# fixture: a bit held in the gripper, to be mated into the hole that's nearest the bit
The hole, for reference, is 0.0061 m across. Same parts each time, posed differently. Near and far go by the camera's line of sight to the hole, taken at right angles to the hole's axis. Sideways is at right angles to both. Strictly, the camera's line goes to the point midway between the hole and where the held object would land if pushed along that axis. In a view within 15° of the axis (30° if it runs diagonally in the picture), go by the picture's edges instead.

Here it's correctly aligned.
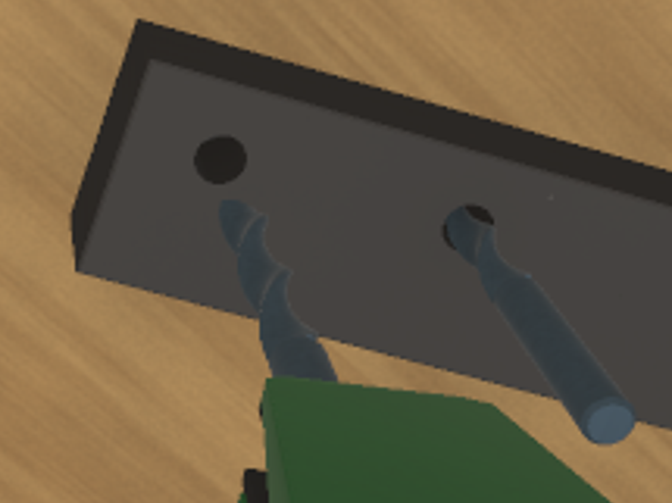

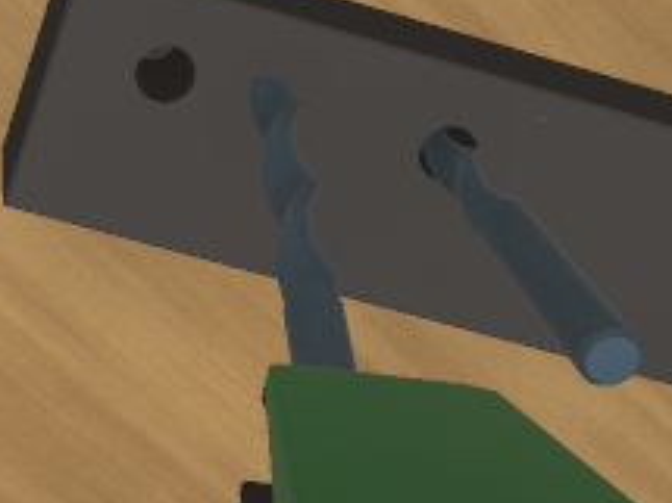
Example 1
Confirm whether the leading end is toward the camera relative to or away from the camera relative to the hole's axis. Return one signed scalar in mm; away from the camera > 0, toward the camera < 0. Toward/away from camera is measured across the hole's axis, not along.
+6.1

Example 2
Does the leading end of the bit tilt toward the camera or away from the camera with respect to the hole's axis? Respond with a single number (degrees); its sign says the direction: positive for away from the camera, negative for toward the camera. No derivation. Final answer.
-14

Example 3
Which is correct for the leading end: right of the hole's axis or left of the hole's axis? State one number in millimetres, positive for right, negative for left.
+9.3

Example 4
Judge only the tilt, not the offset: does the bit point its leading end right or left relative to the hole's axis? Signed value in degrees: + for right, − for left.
+10

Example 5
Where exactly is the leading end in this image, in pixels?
(273, 89)

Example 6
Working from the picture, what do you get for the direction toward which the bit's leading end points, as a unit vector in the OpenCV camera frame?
[0.04, -0.62, 0.78]

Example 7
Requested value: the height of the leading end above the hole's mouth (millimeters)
0.5 mm

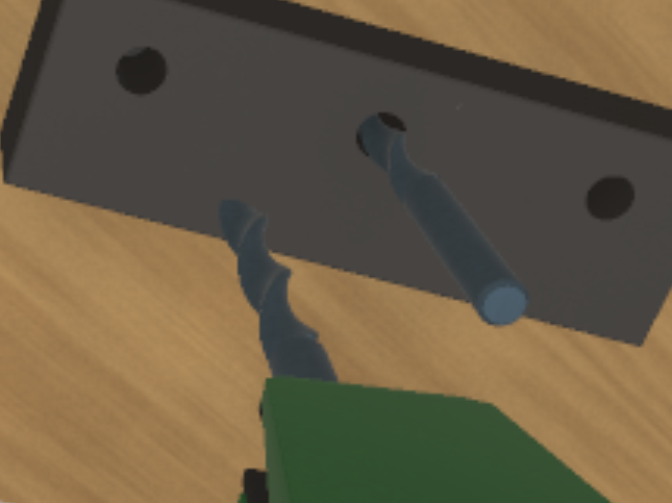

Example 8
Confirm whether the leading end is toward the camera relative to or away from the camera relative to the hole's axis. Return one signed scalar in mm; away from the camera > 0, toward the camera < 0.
+10.0

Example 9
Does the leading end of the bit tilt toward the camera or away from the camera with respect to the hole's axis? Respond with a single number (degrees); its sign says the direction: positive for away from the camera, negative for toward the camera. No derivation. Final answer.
+2

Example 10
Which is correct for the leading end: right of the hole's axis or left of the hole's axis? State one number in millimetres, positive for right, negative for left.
+4.4

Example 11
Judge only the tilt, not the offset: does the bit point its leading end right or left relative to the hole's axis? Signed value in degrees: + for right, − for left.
+1

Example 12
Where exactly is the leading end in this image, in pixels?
(240, 212)

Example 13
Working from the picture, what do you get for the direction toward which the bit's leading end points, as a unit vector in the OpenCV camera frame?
[0.00, -0.37, 0.93]

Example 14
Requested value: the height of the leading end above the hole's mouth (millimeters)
24.4 mm

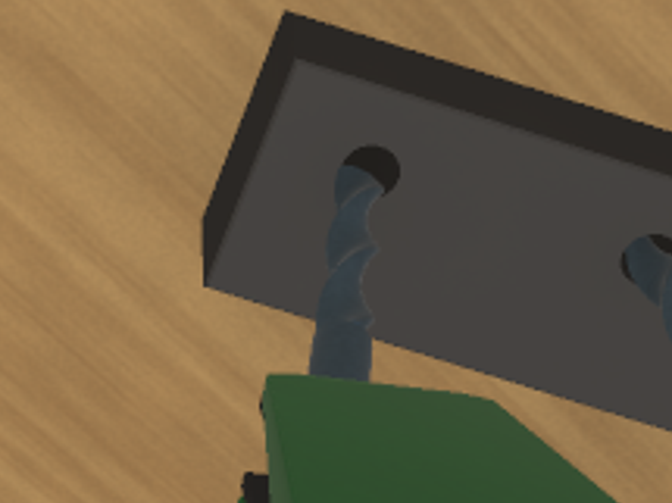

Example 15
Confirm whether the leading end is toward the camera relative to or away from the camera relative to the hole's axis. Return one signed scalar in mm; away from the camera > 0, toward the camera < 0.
+0.3

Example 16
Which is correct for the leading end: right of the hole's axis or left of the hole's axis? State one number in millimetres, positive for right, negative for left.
-1.2

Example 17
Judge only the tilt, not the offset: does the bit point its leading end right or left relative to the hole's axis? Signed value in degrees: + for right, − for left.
+9

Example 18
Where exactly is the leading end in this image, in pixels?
(360, 179)

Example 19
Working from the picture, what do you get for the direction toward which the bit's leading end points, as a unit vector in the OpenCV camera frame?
[0.26, -0.43, 0.86]

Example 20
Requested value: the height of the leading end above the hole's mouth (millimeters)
0.5 mm

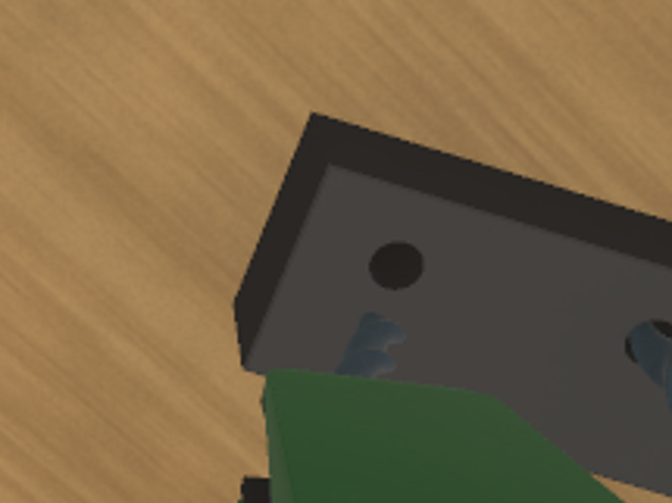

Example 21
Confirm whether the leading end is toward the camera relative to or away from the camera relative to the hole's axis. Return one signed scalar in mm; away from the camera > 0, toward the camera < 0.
+0.4

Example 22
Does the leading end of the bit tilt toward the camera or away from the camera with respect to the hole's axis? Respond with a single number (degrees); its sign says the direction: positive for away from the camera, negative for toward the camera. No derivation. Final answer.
+20

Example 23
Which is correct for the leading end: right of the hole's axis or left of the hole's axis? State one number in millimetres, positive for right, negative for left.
-3.6

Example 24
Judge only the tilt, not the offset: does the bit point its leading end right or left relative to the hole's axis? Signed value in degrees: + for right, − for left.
+8

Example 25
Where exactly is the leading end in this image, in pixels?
(382, 328)

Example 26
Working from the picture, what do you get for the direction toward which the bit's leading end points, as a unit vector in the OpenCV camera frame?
[0.34, -0.11, 0.93]

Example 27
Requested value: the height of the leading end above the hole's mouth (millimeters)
11.5 mm

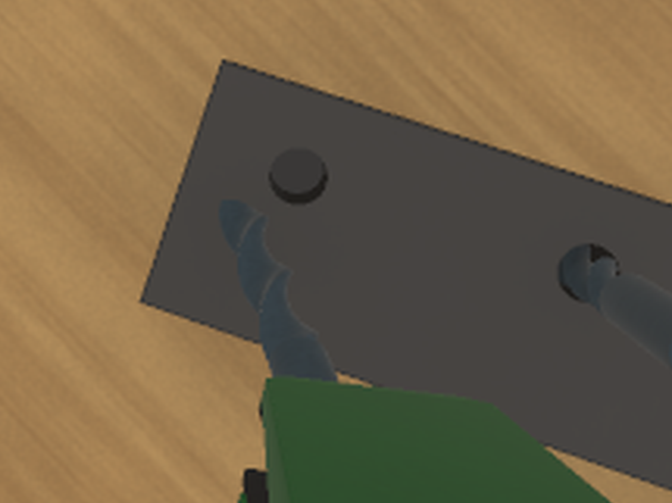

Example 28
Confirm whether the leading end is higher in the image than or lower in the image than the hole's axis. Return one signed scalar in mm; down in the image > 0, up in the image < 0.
+3.8

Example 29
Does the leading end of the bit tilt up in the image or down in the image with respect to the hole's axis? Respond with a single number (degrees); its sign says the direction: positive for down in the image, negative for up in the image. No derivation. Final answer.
-18

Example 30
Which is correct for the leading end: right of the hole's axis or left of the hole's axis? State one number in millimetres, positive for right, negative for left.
-6.0

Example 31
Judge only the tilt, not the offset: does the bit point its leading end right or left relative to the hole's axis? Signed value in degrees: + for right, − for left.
-10

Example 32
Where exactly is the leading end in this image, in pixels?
(240, 212)

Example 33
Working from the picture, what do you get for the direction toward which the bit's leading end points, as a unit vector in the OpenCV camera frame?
[0.00, -0.37, 0.93]

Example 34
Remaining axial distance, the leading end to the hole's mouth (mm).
Can't tell exactly from nearly end-on: roughly 0 to 12 mm. A look from the side would settle it.

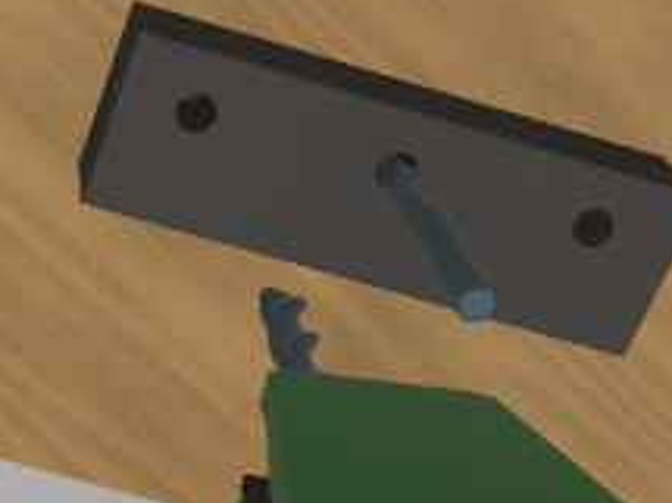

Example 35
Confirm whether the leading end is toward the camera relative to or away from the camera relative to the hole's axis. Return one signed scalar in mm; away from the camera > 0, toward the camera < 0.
+2.4

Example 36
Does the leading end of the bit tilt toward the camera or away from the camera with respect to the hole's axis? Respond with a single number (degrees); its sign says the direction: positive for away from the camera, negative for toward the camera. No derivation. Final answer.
+12

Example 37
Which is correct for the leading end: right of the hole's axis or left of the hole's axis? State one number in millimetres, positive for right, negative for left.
+3.3

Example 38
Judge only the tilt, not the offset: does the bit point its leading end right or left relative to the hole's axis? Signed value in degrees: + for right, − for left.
+1

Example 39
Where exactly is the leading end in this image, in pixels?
(281, 301)

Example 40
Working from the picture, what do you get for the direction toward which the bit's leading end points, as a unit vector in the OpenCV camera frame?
[0.11, -0.17, 0.98]

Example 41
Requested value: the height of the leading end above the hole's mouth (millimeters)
58.4 mm

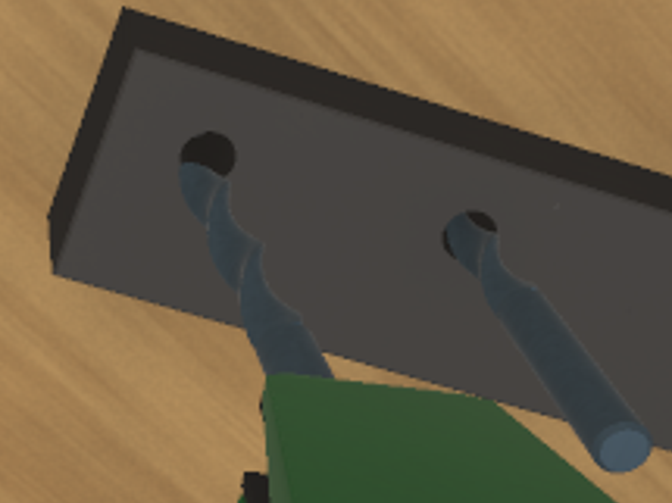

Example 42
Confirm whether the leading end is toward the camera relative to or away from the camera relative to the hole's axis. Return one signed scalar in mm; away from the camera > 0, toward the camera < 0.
-1.1

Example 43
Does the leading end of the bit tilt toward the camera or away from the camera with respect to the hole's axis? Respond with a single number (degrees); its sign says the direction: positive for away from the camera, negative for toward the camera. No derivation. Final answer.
-7

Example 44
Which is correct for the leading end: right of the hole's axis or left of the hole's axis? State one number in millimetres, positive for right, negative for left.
-1.4

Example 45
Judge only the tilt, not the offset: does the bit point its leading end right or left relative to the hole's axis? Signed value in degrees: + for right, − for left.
-4

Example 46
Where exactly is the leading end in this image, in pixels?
(199, 175)

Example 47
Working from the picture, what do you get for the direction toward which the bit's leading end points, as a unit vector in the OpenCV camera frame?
[-0.10, -0.45, 0.89]

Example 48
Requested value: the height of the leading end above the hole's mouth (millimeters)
6.2 mm
